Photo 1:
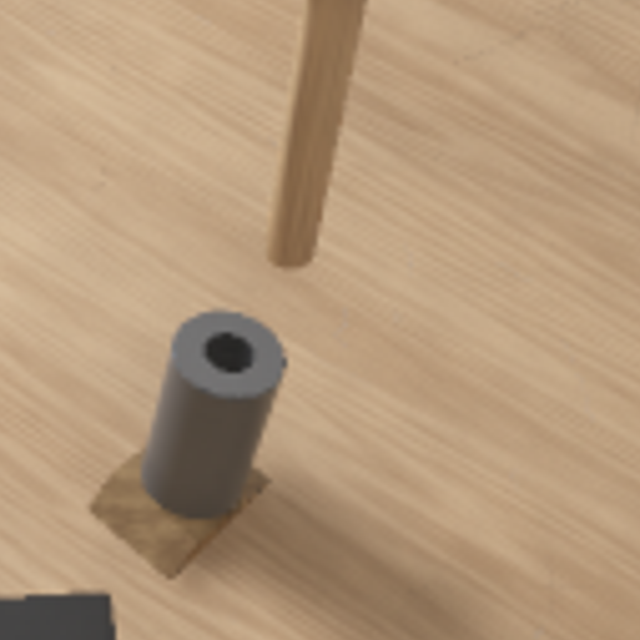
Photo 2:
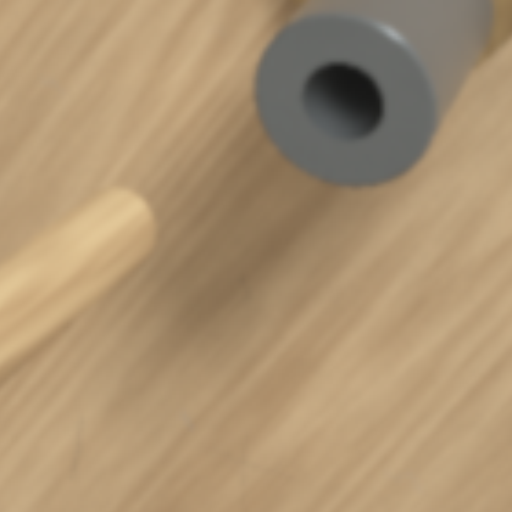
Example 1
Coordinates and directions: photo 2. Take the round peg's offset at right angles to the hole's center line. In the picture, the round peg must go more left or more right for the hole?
More right

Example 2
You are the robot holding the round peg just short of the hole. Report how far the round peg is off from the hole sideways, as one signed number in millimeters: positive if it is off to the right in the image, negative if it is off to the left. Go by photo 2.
-11.5 mm

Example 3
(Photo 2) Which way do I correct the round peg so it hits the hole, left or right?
right

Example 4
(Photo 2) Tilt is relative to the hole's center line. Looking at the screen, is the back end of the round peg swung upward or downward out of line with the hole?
upward

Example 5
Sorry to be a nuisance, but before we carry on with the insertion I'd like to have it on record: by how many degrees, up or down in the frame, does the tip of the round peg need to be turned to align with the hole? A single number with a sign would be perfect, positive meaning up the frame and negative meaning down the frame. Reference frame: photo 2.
+5°

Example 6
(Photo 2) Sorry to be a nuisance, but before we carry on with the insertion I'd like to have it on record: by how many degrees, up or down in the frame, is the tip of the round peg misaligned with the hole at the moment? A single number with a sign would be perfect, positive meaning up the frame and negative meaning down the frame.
-5°
